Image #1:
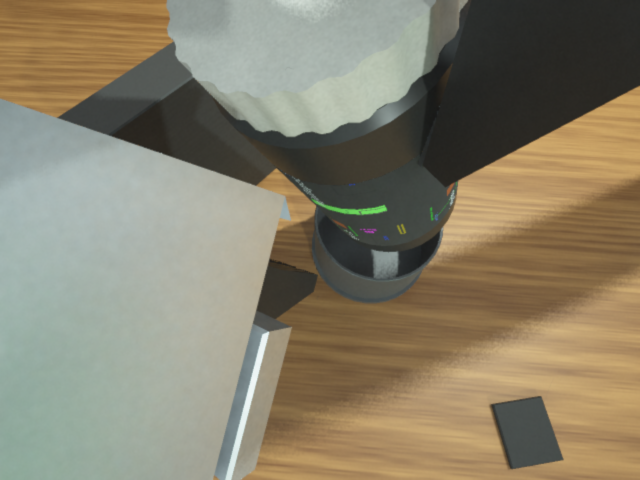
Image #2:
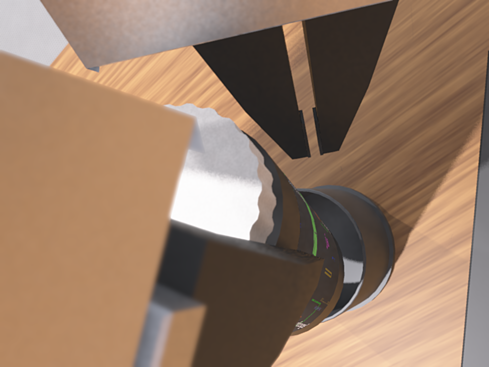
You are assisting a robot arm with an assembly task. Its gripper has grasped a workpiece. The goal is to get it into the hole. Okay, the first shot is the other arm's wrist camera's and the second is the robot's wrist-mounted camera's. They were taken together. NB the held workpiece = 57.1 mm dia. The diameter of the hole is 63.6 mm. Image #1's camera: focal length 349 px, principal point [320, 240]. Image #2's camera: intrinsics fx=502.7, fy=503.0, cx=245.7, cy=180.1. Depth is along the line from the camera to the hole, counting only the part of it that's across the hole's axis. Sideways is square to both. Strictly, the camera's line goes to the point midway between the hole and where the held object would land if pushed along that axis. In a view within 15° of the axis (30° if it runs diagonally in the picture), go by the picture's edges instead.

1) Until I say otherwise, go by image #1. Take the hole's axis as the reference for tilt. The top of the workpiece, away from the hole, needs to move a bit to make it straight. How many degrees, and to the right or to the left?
14.7° to the right
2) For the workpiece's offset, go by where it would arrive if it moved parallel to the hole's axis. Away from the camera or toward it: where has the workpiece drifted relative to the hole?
Away from it
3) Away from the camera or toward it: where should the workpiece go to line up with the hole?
Toward it
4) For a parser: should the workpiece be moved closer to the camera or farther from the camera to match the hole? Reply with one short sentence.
It should be moved closer to the camera.
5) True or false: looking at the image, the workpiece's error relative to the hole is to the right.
True
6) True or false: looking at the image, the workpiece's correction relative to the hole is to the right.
False
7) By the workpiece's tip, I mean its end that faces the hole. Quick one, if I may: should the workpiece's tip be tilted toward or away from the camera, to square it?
Toward
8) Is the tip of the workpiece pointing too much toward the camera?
No
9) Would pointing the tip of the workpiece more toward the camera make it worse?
No
